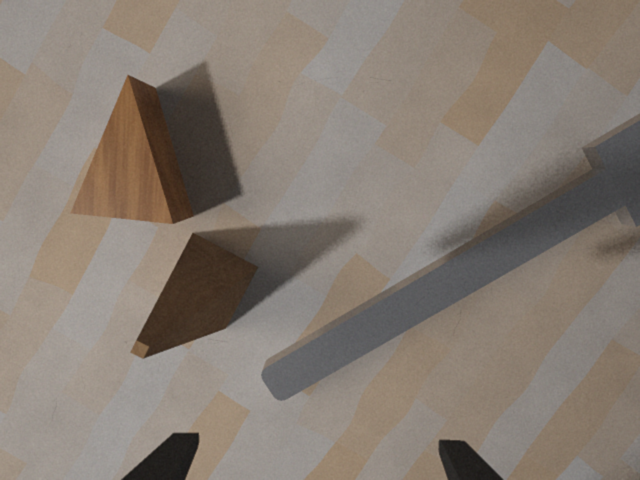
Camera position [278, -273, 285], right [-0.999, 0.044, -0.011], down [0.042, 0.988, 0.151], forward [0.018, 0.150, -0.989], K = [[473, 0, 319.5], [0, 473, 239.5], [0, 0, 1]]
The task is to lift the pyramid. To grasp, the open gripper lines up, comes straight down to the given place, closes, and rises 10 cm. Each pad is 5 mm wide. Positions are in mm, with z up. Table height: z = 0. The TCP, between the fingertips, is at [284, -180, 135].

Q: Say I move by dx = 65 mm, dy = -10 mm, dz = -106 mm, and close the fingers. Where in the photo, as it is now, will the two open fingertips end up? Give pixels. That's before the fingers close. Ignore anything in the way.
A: [131, 319] and [277, 322]

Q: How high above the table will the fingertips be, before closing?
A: 29 mm

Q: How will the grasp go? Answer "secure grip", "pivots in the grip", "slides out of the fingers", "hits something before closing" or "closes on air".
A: slides out of the fingers
